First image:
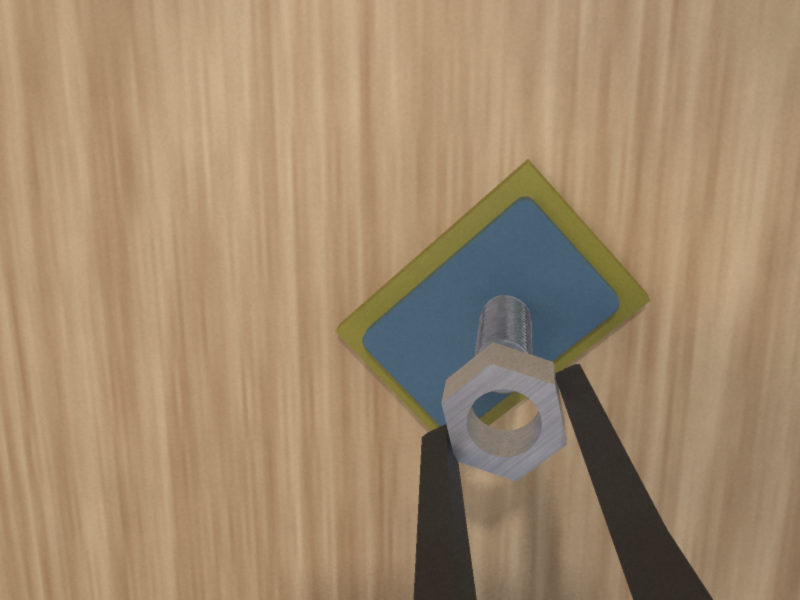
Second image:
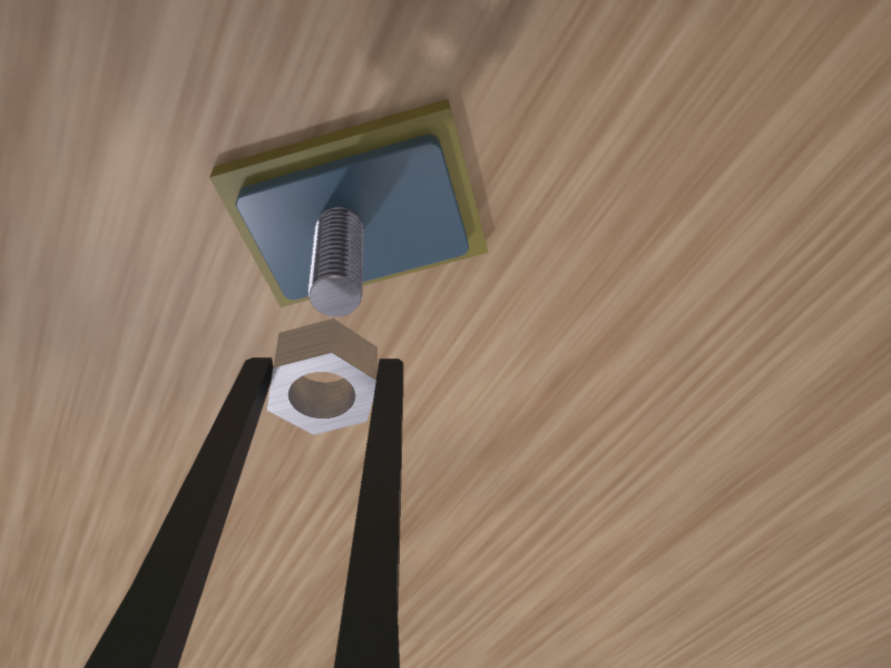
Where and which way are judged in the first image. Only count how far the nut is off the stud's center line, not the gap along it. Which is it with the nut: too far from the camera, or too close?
Too close to the camera, 1.7 mm.

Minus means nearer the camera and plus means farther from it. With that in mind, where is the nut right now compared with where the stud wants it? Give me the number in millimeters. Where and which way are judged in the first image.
-1.7 mm

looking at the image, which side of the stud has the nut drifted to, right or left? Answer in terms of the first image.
right

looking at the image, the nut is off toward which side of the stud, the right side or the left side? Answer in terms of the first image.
the right side

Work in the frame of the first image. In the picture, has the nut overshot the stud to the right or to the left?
It has overshot to the right.
